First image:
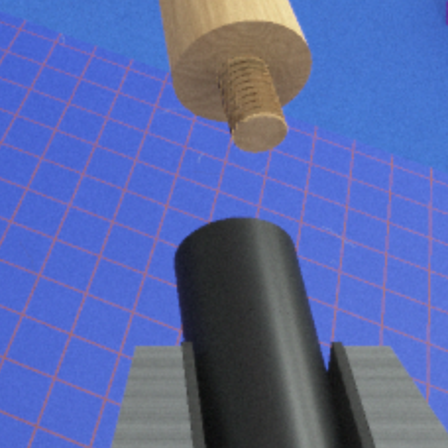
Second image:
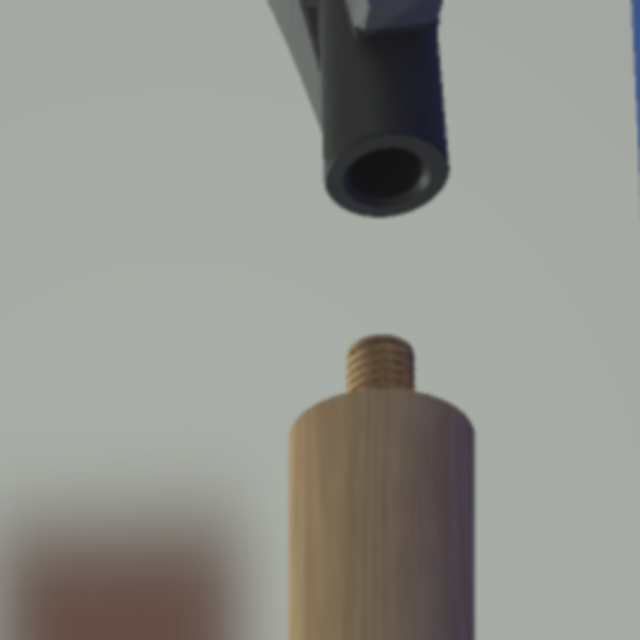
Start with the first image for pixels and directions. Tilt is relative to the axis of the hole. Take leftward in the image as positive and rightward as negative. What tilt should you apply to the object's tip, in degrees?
2°
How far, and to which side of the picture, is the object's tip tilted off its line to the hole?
2° to the right
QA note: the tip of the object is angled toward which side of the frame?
Right
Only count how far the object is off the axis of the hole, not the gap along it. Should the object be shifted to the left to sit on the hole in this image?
Yes
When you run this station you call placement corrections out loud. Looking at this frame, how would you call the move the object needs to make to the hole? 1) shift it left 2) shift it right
1
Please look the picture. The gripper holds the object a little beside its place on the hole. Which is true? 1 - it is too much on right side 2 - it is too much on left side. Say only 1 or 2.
1
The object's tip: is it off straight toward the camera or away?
Away, by 4°.
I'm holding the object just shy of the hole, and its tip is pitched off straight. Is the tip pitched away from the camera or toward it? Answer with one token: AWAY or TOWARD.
AWAY
